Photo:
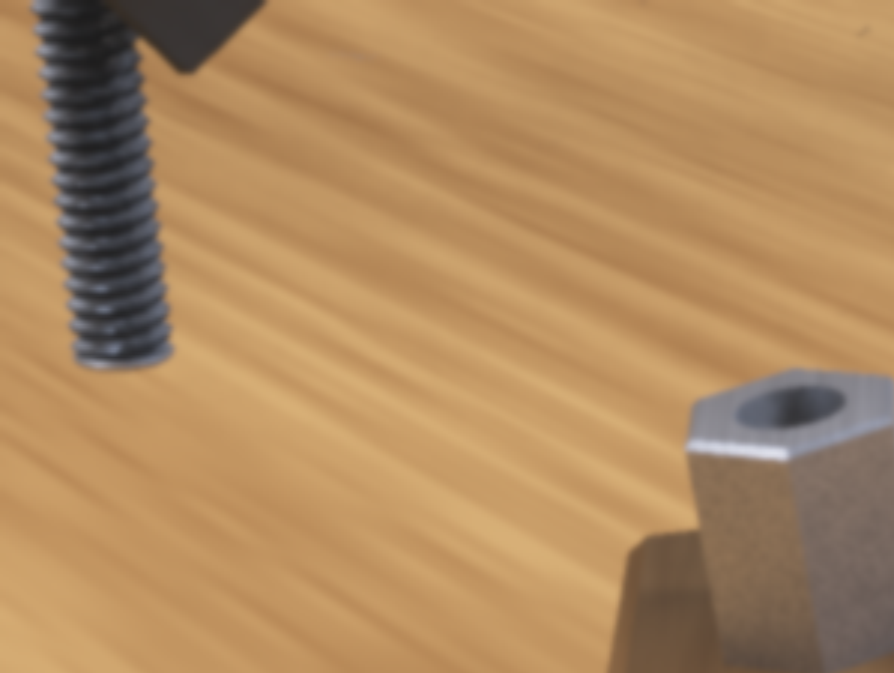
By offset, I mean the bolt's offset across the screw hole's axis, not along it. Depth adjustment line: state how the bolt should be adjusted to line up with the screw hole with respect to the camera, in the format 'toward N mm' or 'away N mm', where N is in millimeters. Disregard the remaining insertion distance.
toward 15 mm
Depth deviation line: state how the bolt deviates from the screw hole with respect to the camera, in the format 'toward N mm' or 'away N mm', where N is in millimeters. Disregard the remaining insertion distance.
away 15 mm
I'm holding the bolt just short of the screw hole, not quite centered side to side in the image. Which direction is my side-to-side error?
Leftward.
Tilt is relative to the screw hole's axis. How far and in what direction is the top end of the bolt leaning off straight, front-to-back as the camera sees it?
2° away from the camera
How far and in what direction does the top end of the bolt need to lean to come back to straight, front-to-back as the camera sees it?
2° toward the camera
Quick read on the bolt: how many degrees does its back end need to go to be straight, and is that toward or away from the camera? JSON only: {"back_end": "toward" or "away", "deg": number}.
{"back_end": "toward", "deg": 2}
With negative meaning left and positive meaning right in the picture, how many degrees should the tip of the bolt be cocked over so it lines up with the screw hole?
7°
